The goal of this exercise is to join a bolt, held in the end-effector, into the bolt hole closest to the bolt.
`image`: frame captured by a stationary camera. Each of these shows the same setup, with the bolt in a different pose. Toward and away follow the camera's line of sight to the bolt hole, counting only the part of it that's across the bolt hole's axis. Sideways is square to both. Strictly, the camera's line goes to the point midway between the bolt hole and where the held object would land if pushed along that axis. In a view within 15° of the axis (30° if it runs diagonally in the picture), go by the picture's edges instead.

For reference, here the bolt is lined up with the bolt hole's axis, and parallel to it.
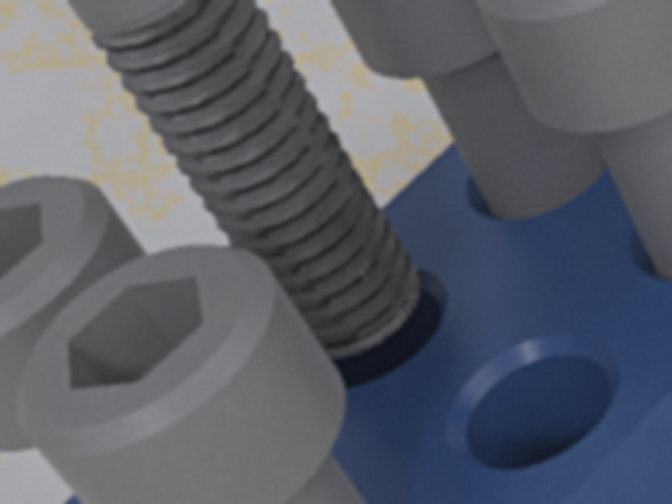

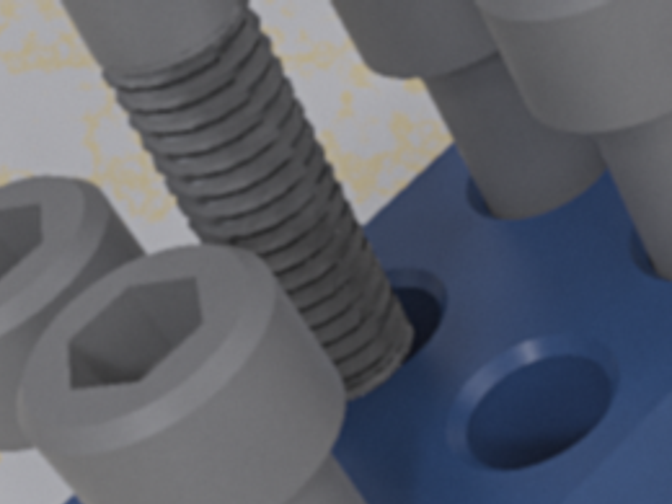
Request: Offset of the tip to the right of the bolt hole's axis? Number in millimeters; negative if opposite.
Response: -4.8
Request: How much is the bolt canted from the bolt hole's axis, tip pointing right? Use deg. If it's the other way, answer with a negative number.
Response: -4.1
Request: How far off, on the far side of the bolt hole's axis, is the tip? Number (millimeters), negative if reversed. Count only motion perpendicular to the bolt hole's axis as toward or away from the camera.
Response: -4.8
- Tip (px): [347, 357]
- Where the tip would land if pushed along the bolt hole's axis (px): [350, 362]
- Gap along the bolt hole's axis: 0.9 mm

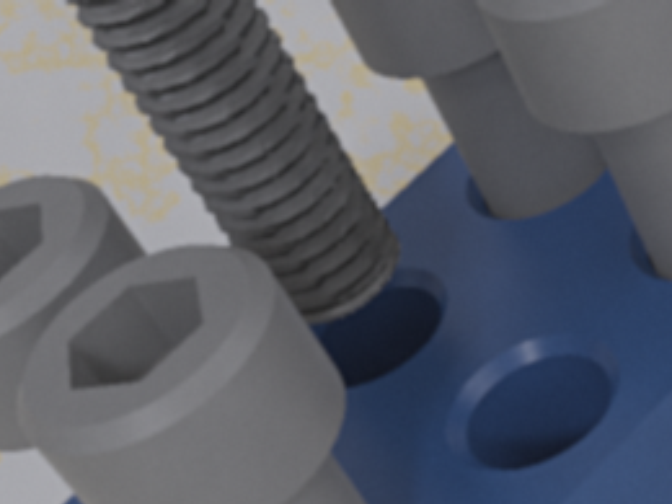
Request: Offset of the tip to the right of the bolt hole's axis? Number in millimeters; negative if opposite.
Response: 0.0
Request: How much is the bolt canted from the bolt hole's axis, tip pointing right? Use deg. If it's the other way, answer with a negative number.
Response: 0.0
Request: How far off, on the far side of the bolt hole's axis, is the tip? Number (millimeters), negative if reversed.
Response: 0.0
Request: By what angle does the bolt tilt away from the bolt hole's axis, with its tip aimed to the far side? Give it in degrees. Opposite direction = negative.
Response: 0.0
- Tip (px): [338, 277]
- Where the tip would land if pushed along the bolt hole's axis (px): [369, 327]
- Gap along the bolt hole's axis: 9.4 mm

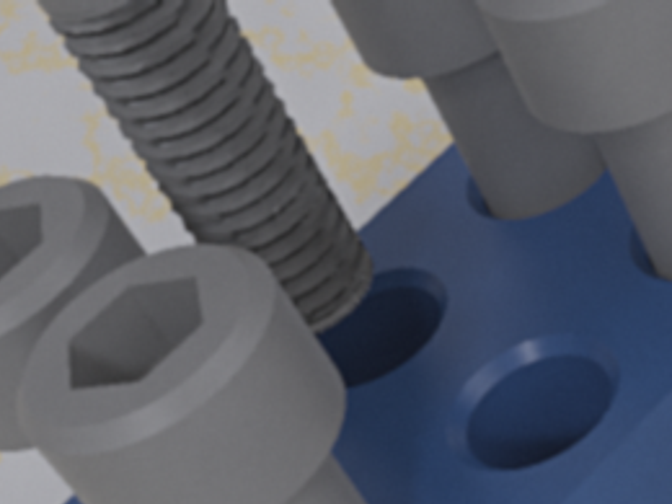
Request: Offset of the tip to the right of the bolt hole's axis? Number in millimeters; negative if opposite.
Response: -4.3
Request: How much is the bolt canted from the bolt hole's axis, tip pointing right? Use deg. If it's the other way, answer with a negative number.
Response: -1.2
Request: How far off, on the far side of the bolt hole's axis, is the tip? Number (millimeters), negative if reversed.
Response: 5.6
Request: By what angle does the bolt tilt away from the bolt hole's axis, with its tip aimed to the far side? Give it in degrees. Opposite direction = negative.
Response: 3.3
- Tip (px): [311, 292]
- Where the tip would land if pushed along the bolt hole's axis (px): [332, 324]
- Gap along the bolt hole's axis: 6.1 mm

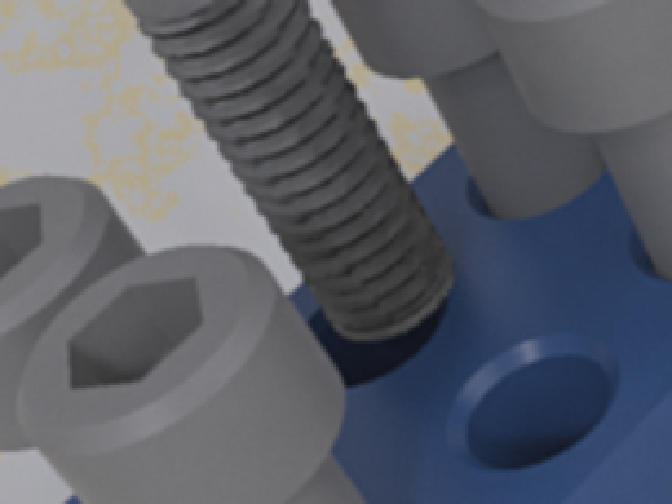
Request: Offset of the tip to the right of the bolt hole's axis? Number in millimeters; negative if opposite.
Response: 5.3
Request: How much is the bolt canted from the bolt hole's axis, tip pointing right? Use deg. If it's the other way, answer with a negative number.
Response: 0.0
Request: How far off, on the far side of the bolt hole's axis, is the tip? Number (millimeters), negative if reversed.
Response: 3.3
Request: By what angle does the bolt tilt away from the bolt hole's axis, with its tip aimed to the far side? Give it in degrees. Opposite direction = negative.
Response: 0.0
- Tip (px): [394, 295]
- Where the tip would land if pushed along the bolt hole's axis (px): [395, 296]
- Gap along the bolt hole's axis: 0.2 mm

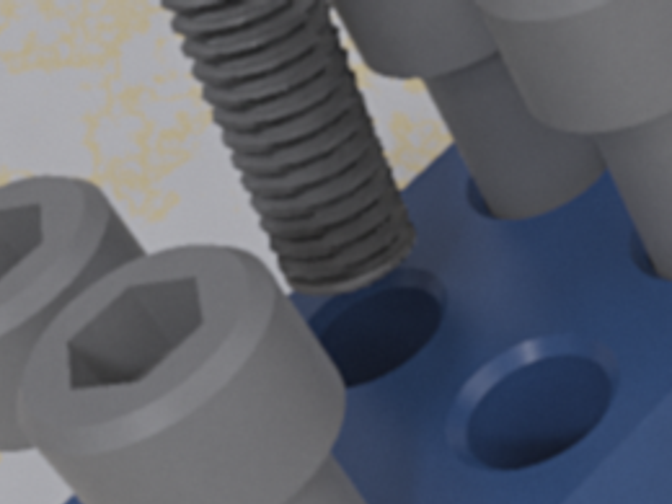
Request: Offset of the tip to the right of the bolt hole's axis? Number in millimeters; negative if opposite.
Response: 2.8
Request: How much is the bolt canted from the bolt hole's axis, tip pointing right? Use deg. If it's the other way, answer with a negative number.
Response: -8.6
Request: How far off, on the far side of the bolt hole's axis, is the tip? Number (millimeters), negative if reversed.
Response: 4.1
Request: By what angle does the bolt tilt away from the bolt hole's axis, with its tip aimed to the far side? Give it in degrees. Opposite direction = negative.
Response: -4.1
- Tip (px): [351, 258]
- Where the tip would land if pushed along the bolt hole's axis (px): [378, 302]
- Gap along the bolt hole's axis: 8.3 mm

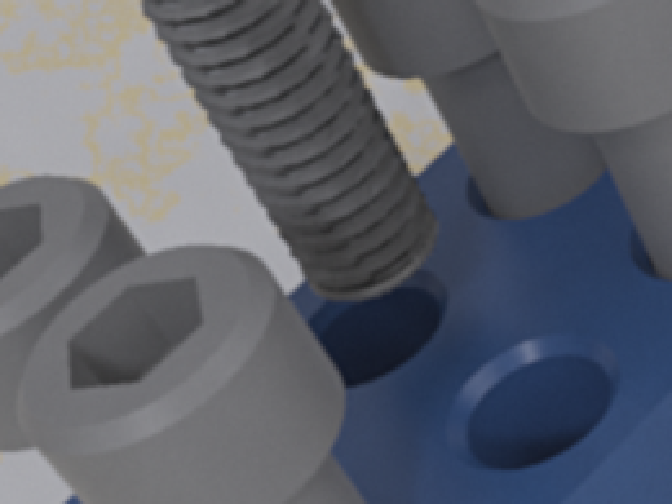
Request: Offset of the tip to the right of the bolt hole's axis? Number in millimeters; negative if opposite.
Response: 5.8
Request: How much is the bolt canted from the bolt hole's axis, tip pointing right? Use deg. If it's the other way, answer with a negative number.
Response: -1.6
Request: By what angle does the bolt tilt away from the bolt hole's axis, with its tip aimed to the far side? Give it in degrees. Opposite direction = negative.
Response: 3.1
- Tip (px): [373, 253]
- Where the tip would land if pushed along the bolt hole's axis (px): [409, 312]
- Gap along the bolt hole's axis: 10.8 mm
